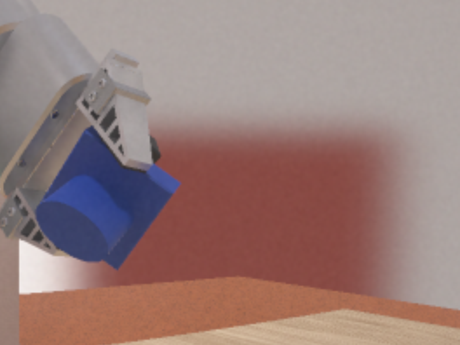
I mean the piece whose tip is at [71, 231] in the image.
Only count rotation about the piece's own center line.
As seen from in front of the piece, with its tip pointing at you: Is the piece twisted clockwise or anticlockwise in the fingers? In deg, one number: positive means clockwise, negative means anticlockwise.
-4.2
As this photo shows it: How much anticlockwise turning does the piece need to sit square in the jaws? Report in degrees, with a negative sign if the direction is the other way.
-4.2
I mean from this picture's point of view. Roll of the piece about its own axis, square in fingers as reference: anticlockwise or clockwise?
Anticlockwise
